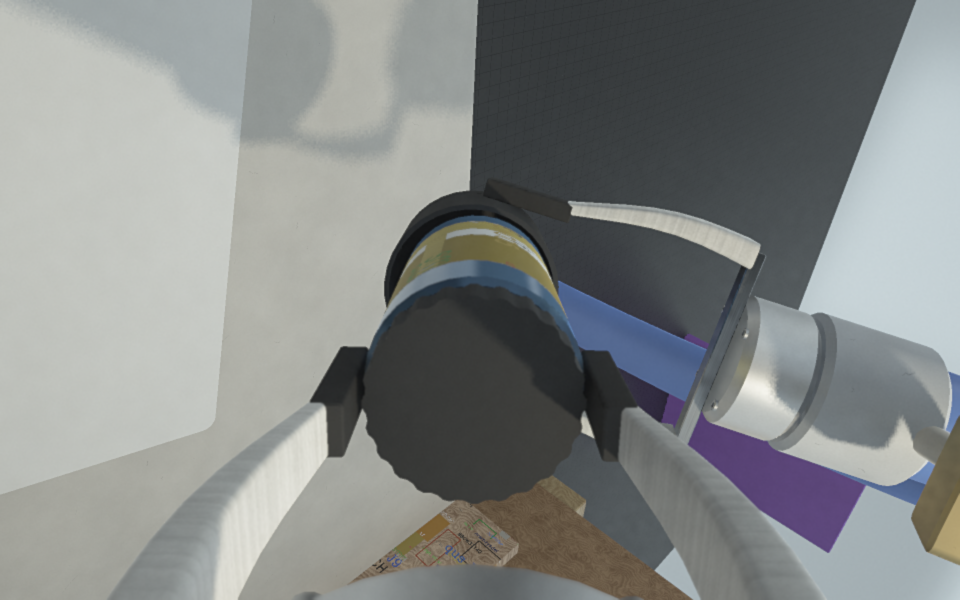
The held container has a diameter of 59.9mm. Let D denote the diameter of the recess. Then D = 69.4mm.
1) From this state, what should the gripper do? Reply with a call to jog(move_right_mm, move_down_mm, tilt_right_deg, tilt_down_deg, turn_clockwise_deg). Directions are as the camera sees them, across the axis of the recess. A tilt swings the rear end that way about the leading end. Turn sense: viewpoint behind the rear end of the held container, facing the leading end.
jog(-1.9, 2.6, 0, 0, 0)
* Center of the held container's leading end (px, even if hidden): x=475, y=285
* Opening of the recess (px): x=471, y=291
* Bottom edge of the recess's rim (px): x=471, y=368

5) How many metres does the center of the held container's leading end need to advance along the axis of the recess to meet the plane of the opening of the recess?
Hard to tell from nearly end-on: probably 0.0000 to 0.0110 m. A look from the side would help.
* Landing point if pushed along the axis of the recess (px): x=475, y=285
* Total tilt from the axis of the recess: 0°
